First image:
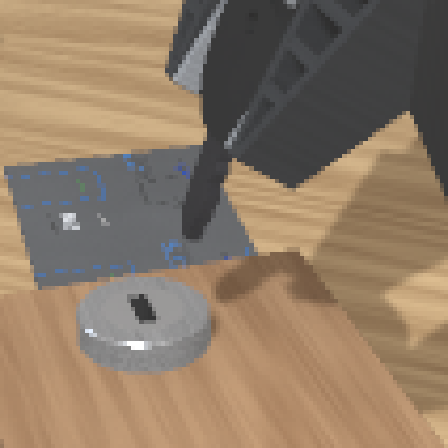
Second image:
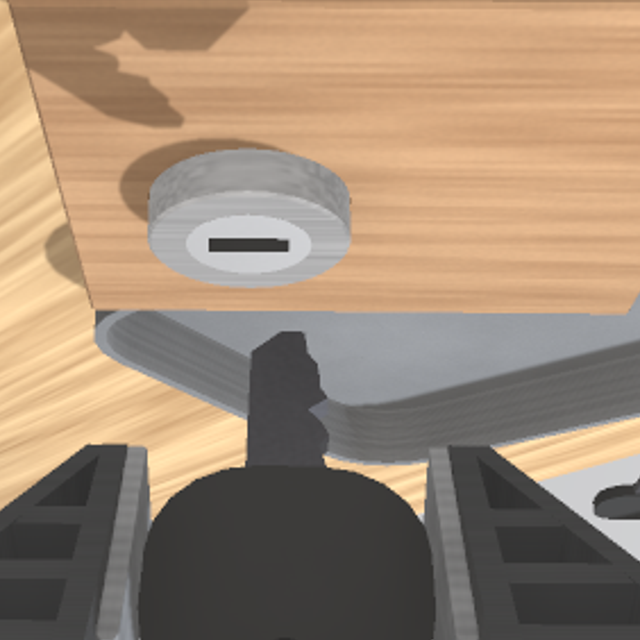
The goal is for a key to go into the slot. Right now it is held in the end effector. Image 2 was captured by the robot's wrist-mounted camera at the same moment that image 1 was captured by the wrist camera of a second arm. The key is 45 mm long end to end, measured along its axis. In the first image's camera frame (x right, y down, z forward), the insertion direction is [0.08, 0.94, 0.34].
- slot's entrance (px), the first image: [142, 309]
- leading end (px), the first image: [190, 237]
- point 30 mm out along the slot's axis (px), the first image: [135, 154]
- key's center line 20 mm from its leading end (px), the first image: [225, 131]
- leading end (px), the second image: [292, 340]
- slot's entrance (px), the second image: [248, 245]
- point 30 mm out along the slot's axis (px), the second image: [245, 493]
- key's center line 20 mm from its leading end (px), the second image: [289, 489]
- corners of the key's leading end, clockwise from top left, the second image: [280, 331], [304, 331], [304, 348], [280, 348]
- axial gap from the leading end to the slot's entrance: 15.4 mm
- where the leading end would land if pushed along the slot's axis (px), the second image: [292, 212]
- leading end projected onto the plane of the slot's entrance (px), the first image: [193, 316]
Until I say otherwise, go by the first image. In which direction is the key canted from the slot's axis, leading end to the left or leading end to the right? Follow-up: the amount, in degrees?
19.3 deg left
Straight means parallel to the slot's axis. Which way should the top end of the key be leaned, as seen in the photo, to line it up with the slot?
Left
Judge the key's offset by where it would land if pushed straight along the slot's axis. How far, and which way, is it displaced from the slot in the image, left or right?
8.8 mm right
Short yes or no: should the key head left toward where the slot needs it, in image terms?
Yes
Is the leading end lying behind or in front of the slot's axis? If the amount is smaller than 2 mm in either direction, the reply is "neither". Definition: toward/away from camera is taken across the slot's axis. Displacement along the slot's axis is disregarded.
in front
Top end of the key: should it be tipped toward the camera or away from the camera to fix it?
toward
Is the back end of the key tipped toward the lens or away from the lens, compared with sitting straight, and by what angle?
Away from the lens, 6.8°
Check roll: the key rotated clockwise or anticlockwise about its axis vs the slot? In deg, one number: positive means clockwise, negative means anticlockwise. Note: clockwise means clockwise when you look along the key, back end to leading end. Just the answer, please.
-1.0
